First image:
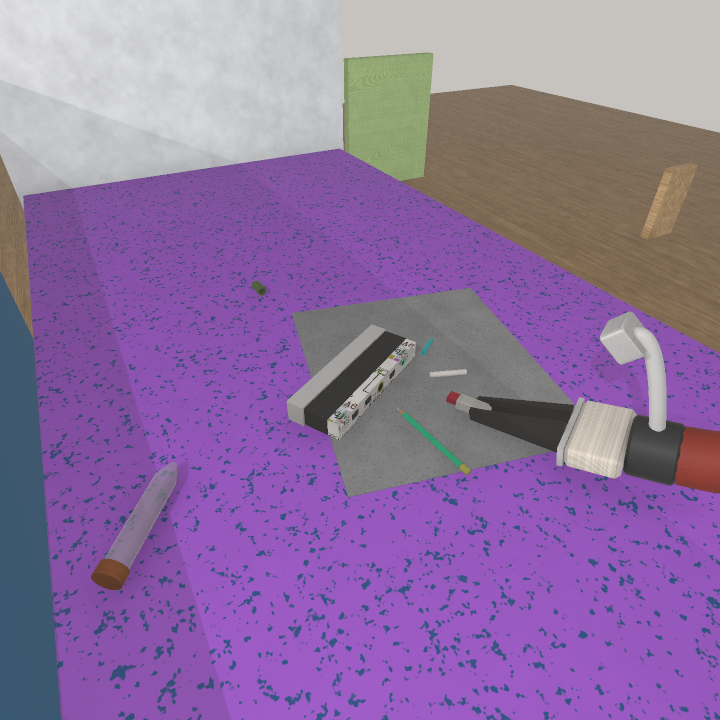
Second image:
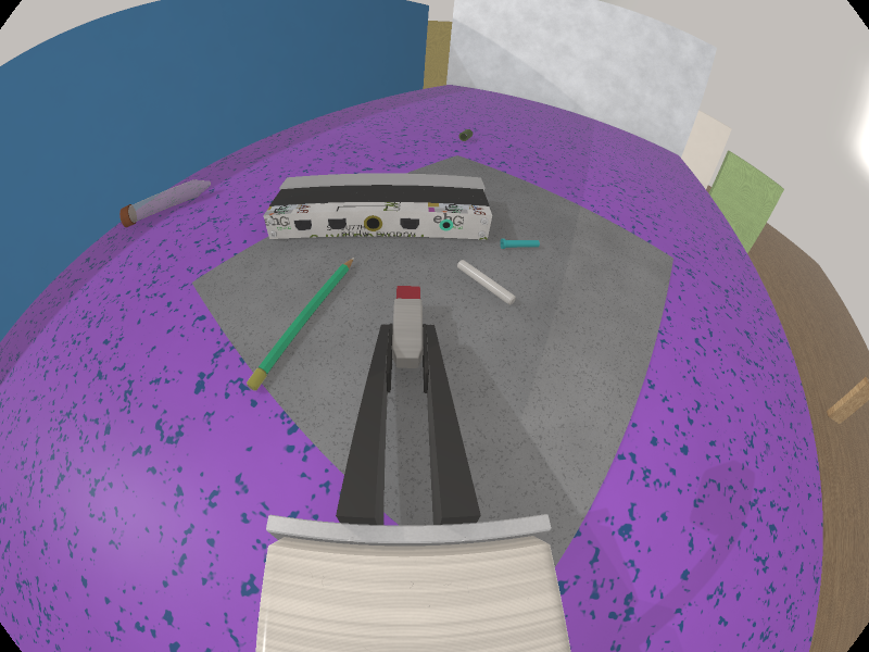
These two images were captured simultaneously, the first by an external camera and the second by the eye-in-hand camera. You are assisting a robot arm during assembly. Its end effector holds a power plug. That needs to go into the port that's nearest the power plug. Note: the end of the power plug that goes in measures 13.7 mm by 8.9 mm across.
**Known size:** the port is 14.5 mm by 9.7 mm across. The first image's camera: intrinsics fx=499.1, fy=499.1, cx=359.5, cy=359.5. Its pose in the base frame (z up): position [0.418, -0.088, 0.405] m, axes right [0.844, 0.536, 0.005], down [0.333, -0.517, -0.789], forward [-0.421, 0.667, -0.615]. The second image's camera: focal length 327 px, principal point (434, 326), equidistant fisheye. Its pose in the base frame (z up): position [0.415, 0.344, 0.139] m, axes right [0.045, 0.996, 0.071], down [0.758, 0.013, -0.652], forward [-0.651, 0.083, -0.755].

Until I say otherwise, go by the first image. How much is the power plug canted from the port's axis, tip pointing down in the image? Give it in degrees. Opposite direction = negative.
0
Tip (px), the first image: (448, 396)
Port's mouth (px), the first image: (392, 374)
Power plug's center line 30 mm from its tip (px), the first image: (472, 406)
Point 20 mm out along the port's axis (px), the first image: (406, 380)
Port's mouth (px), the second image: (409, 223)
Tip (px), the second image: (408, 291)
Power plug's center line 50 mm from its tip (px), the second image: (407, 359)
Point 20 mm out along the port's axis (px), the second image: (409, 237)
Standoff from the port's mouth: 77.4 mm
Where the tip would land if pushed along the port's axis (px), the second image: (409, 223)
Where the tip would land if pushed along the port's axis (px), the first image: (392, 374)
